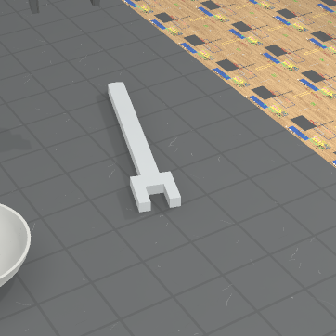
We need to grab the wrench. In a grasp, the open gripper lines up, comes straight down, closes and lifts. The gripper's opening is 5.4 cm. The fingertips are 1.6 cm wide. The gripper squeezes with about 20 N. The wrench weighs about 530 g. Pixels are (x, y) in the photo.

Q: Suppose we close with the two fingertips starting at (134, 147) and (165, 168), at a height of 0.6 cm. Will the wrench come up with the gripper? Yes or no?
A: No
